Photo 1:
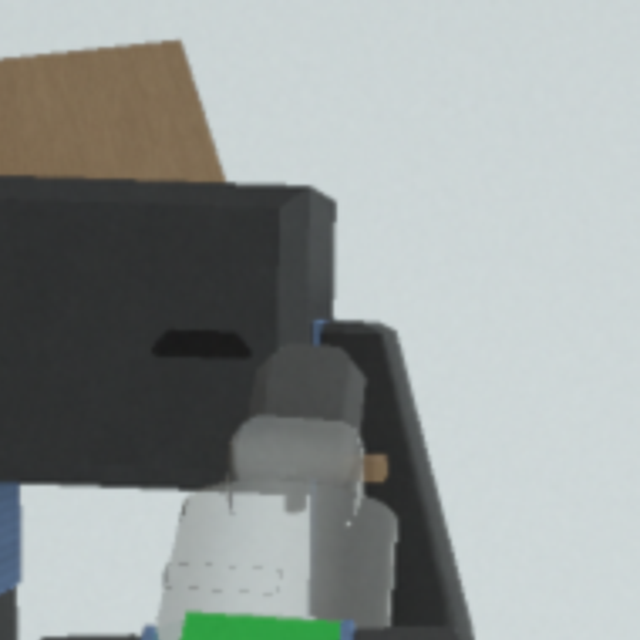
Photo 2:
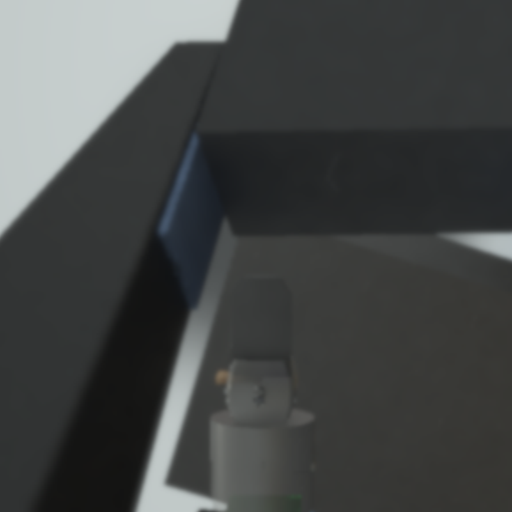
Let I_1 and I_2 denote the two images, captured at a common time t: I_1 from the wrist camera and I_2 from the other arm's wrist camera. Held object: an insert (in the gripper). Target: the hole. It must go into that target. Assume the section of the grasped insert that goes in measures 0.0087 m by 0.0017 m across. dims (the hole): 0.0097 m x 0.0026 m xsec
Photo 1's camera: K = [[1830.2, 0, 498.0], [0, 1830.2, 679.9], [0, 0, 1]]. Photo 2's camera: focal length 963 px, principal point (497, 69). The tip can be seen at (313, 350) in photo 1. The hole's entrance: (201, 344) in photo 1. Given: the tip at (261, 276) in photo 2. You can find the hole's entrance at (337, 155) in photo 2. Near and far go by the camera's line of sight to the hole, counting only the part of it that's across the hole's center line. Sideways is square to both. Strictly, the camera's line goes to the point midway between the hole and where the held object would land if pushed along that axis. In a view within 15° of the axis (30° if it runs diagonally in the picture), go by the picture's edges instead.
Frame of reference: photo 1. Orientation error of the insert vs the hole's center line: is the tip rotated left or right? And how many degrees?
left, 3 degrees
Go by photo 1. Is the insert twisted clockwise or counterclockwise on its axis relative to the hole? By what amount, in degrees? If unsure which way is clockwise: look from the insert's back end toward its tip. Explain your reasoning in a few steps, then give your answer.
Across its tip, its midline runs from (278, 348) to (348, 353)
Matched to the hole, that would run from (278, 350) to (348, 351)
So it's rolled about 4° clockwise
Answer: clockwise, 4 degrees
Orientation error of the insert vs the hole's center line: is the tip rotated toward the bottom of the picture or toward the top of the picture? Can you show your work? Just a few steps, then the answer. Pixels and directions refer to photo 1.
Tip at (313, 350)
30 mm back along its center line: (280, 574)
If it were straight, that would be at (241, 347)
The difference has a component of 229.8 px toward the bottom of the picture
At about 15.0 px/mm, that's 229.8 / 15.0 = 15.3 mm
Its back end leans asin(15.3 / 30) = 31° that way, so its tip points toward the top of the picture
Answer: up
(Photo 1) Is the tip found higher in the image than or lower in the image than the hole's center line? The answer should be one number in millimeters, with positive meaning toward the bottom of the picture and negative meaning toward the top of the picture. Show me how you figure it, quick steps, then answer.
Tip at (313, 350), hole at (201, 344)
Gap along the axis ≈ 25.4 mm
Pushed straight in, it lands at (355, 352)
Its miss has a component of 8.6 px toward the bottom of the picture
Scale that way ≈ 10.68 px/mm
Offset = 8.6 / 10.68 = 0.8 mm
Answer: +0.8
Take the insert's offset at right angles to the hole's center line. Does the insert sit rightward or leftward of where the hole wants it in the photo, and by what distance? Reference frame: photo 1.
Rightward, 14.8 mm
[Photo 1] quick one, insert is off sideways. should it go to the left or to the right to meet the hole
to the left
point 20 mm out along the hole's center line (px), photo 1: (150, 341)
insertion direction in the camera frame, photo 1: [0.06, -0.17, 0.98]
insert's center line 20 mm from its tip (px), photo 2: (262, 400)
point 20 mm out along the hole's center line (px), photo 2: (358, 251)
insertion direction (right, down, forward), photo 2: [-0.03, -0.73, -0.68]
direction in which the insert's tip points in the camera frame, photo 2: [0.05, -0.97, -0.22]
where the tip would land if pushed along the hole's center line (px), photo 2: (220, 159)
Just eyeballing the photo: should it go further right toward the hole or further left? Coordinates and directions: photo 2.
It should go further right.
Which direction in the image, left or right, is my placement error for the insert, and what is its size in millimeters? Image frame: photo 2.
Left, 13.9 mm
